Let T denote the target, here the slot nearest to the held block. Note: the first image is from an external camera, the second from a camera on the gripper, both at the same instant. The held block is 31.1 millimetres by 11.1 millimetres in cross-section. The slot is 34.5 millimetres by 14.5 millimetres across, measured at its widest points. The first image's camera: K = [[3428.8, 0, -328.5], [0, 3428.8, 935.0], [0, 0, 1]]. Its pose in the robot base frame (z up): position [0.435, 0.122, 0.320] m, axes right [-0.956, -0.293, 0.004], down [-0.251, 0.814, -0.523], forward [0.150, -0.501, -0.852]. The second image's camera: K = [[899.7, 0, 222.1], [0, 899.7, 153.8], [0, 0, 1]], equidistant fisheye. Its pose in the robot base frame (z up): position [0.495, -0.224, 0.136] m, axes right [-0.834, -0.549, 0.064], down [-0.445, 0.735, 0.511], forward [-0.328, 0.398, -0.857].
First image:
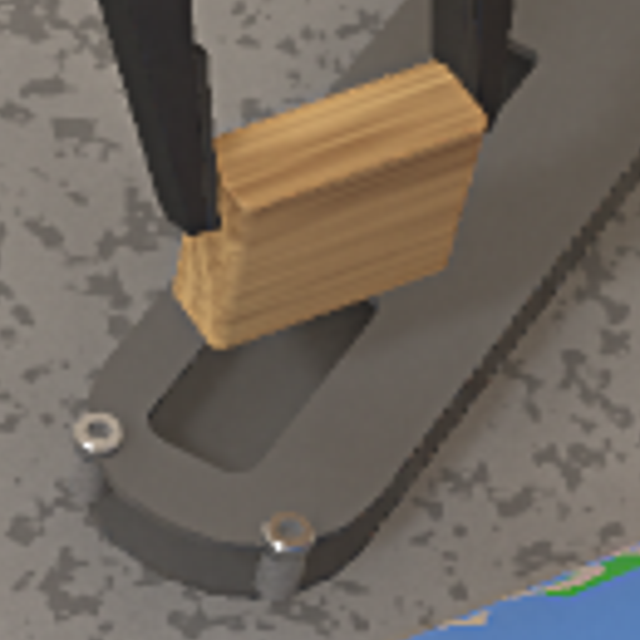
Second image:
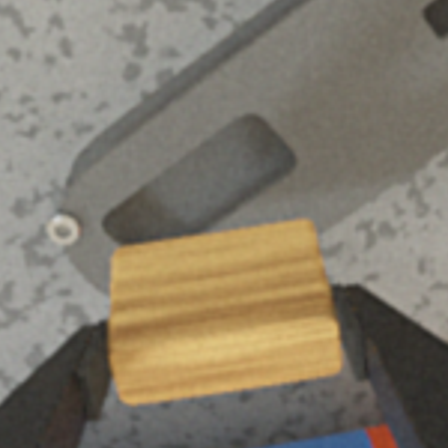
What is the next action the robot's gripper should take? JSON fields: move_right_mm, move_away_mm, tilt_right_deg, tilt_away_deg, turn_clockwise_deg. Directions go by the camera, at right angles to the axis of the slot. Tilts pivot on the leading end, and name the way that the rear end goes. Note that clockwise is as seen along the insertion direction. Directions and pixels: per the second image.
{"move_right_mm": -2.1, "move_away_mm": -2.2, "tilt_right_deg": 0, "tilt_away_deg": 0, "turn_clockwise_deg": -30}

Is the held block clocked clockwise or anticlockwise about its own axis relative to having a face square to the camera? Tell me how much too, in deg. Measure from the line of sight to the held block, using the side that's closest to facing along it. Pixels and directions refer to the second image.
Anticlockwise, 4 deg
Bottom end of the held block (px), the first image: [310, 277]
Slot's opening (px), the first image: [264, 361]
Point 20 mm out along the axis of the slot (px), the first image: [291, 244]
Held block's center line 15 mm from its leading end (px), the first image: [332, 184]
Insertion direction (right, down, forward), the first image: [0.00, 0.52, 0.85]
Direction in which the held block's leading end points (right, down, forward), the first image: [0.00, 0.52, 0.85]
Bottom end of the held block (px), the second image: [216, 261]
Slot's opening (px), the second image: [197, 193]
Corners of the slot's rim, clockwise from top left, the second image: [93, 222], [252, 105], [305, 164], [149, 272]
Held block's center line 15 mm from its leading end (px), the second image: [223, 325]
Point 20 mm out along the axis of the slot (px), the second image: [203, 267]
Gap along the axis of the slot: 1.60 cm
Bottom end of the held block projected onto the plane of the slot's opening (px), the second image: [211, 203]
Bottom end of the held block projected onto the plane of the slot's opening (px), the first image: [288, 370]

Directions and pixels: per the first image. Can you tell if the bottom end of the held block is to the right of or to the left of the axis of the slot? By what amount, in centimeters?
Right, 0.30 cm
